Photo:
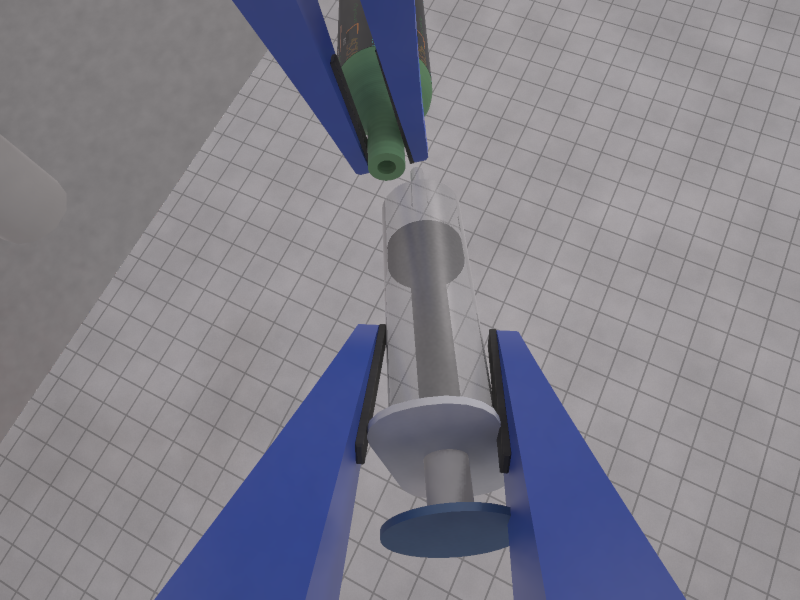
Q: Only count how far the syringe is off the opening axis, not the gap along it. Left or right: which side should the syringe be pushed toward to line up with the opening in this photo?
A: left
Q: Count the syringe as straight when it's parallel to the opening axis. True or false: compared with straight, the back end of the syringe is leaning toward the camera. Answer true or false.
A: true
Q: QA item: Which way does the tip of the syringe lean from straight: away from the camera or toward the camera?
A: The tip leans 8.1° away from the camera.
